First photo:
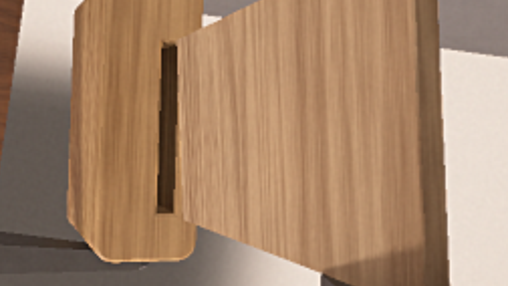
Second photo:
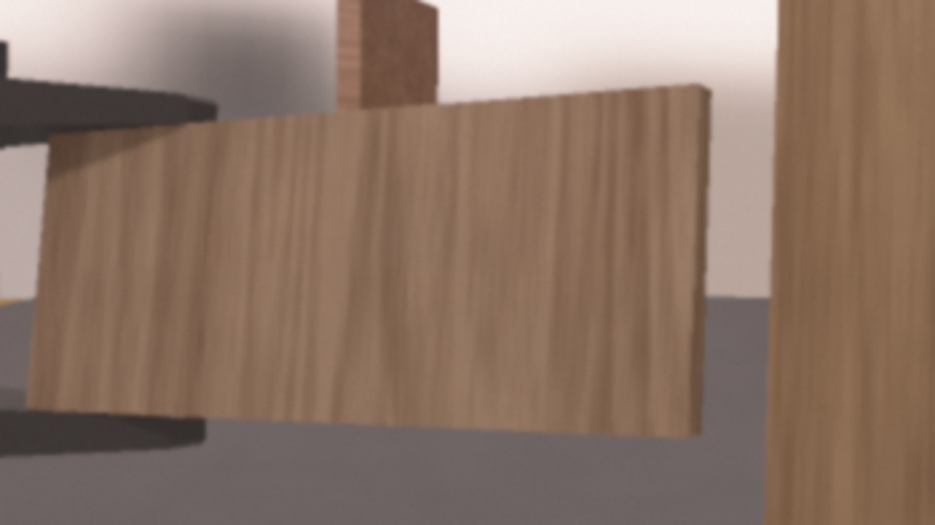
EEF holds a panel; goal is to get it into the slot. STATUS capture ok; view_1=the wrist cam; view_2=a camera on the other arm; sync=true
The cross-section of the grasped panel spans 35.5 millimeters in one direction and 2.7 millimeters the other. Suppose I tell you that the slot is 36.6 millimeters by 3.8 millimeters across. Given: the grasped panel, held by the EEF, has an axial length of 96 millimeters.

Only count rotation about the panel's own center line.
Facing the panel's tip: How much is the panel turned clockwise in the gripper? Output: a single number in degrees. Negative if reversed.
4
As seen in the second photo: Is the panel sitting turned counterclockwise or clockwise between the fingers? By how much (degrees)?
Clockwise, 4°
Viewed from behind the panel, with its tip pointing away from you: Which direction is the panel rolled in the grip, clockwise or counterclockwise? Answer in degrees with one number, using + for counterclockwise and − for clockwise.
4
